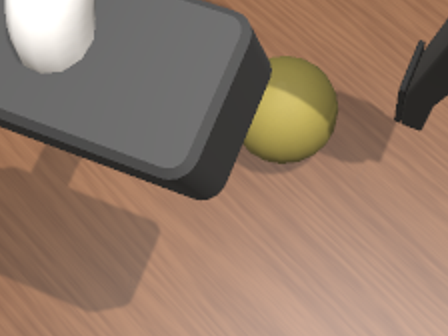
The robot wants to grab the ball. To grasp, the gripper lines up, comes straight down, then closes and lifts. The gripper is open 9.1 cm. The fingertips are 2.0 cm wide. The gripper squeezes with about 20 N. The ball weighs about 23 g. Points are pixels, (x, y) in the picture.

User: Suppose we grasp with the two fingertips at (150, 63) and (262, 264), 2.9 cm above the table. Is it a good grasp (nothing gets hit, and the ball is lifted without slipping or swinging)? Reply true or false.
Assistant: false
